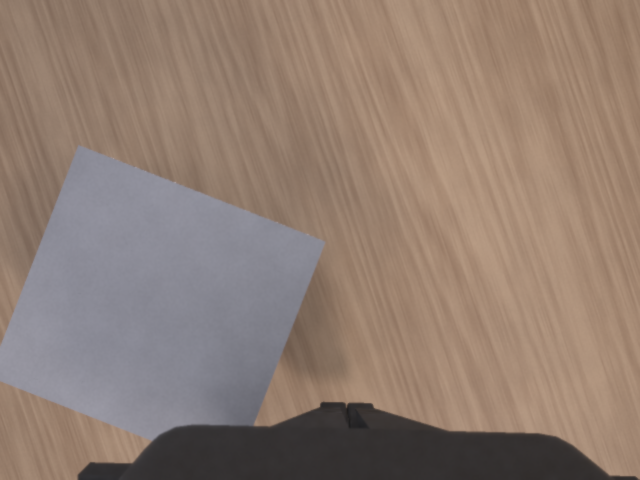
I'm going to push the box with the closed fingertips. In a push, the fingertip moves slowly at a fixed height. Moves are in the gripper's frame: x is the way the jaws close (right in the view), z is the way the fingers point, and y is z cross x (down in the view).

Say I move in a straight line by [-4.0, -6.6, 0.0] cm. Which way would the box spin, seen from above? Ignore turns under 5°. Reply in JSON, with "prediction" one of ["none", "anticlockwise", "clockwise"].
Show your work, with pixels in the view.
The push goes from [346, 412] to [235, 218].
In the view, it goes mostly up.
The center of mass is at [179, 299]. Projected to the push's height, it's at [186, 296].
The push's line passes right of the center of mass.
Pushing up, right of the center of mass, turns it counterclockwise.
Answer: {"prediction": "anticlockwise"}
